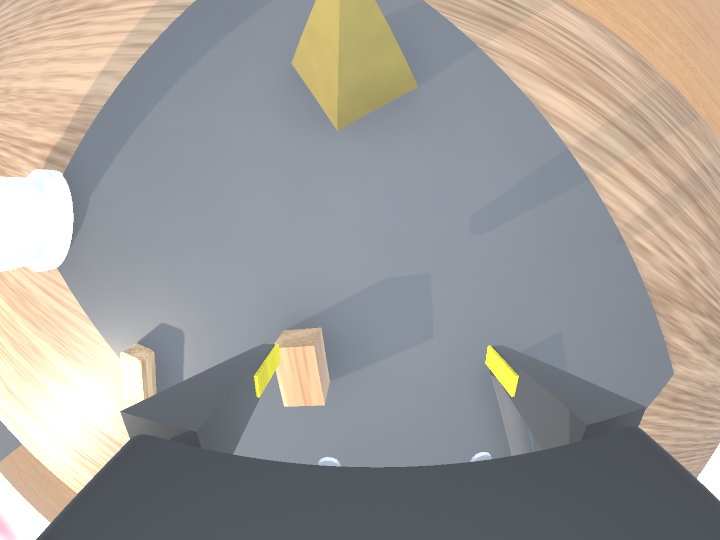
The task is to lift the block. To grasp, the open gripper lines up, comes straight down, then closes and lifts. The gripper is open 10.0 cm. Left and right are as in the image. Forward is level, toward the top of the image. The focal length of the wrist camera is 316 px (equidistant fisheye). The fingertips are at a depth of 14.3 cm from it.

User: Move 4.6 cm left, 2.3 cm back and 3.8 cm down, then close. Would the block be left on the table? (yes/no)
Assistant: no
